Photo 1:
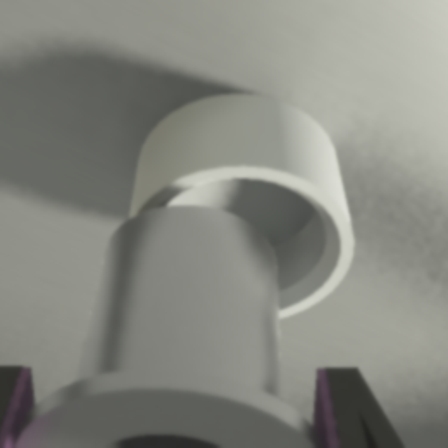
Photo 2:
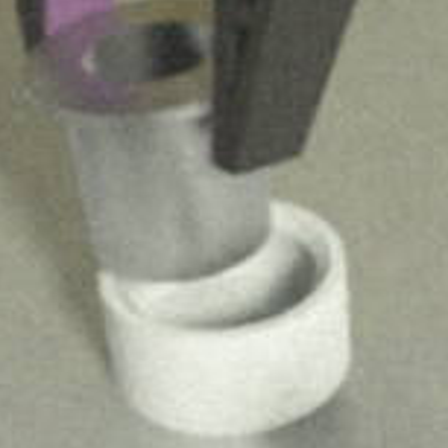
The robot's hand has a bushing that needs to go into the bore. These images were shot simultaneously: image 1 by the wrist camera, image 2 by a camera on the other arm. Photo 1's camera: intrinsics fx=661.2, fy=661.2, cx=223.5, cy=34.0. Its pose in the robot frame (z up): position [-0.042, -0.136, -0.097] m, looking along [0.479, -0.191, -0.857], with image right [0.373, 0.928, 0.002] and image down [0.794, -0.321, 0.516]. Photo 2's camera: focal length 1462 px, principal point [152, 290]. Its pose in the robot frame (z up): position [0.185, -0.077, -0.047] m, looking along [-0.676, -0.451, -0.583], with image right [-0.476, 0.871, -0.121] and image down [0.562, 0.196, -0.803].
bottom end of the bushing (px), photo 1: [190, 266]
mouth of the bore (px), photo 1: [239, 252]
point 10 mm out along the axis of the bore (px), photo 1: [241, 308]
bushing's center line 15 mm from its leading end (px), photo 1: [181, 359]
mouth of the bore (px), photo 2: [220, 263]
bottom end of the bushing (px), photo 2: [182, 232]
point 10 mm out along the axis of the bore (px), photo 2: [213, 205]
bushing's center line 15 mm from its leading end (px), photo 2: [167, 143]
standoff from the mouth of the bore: 2.4 mm
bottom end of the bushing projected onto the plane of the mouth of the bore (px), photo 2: [184, 245]
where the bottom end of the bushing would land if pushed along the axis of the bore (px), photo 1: [191, 254]
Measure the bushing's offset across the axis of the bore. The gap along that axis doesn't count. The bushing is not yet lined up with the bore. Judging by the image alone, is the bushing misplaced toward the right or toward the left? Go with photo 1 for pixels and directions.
Toward the left
